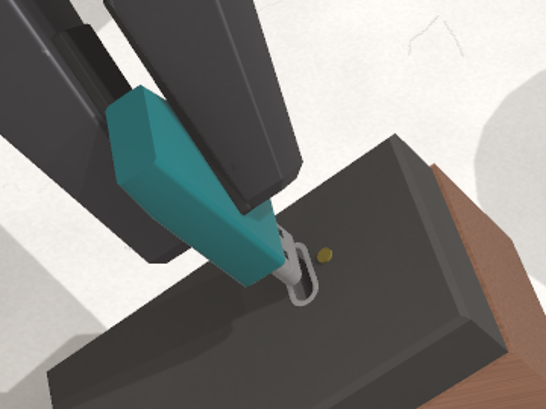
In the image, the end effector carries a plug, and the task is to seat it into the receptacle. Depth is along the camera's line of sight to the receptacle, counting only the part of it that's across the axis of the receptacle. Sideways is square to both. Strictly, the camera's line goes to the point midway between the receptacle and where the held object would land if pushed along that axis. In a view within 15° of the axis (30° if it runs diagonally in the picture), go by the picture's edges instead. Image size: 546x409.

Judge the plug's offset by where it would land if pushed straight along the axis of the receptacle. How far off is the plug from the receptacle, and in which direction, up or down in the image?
1 mm up

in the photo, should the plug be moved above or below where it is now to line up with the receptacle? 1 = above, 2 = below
2

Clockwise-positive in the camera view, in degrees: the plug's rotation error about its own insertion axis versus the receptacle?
3°

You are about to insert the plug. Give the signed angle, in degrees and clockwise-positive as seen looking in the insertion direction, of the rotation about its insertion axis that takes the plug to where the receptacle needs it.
-3°

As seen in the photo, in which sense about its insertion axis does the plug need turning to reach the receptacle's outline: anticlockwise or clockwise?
anticlockwise

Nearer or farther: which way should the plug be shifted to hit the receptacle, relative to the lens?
Nearer

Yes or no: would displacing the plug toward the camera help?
Yes
